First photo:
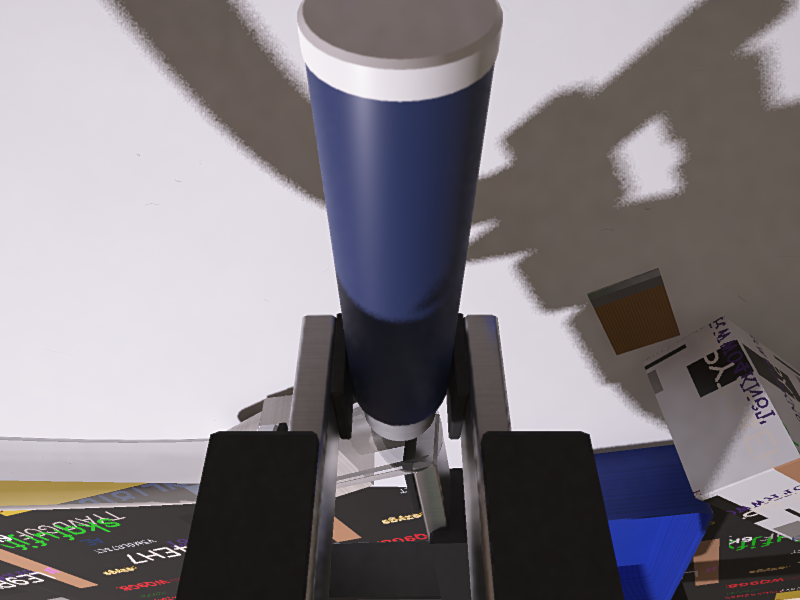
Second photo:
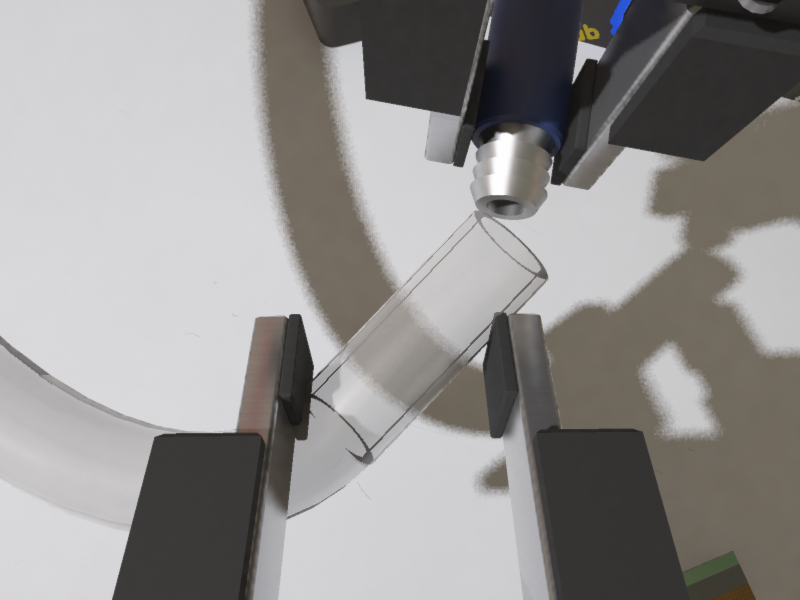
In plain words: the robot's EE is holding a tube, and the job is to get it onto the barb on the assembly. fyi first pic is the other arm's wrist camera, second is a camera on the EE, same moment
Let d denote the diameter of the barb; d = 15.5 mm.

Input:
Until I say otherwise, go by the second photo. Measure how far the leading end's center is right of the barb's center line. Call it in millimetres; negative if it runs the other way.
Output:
2.1
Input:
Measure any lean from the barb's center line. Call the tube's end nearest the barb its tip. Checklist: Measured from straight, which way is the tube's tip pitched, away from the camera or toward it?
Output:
The tip is pitched 6° toward the camera.
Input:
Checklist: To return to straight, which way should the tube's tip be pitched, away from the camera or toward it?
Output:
The tip should be pitched 6° away from the camera.
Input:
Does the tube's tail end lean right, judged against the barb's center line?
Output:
no
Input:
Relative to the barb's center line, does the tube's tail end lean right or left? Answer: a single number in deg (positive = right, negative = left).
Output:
-34
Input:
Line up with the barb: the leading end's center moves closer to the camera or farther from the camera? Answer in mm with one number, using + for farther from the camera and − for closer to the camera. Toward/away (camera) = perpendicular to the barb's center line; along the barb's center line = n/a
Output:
-0.3
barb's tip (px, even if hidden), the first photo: [399, 413]
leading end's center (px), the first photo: [409, 427]
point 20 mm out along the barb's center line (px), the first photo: [399, 448]
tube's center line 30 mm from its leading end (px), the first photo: [347, 447]
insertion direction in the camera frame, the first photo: [0.00, -0.59, -0.81]
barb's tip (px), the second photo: [505, 207]
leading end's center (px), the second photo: [510, 245]
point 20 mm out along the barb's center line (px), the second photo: [490, 304]
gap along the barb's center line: 7.5 mm
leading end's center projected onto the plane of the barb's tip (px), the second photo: [516, 209]
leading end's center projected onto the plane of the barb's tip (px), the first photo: [409, 413]
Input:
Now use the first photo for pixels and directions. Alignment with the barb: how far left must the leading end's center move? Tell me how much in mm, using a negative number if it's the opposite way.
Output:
2.1
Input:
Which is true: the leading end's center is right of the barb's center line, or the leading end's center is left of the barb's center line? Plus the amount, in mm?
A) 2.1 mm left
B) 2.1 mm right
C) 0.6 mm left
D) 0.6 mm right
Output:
B
